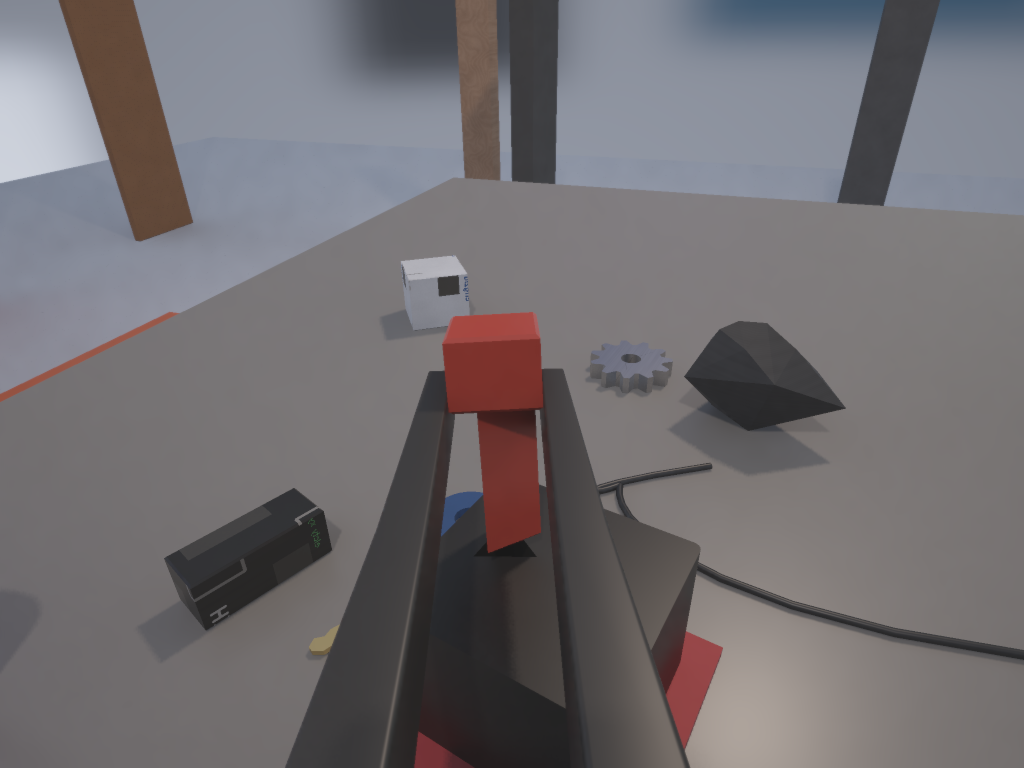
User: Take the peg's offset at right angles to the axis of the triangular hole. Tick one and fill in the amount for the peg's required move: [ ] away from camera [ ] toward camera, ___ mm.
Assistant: Away from camera, 1.9 mm
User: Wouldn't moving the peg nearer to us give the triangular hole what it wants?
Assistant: No
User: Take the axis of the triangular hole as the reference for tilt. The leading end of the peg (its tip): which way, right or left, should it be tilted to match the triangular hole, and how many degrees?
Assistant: Left, 2°
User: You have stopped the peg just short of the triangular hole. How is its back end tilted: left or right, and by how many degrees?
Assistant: Left, 2°
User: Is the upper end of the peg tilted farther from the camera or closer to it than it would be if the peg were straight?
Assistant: farther
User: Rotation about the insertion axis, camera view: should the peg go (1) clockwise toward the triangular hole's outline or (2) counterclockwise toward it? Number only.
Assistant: 1
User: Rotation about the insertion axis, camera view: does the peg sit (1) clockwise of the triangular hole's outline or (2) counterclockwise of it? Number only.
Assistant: 2
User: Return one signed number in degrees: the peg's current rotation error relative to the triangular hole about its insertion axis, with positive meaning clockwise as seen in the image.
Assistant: -33
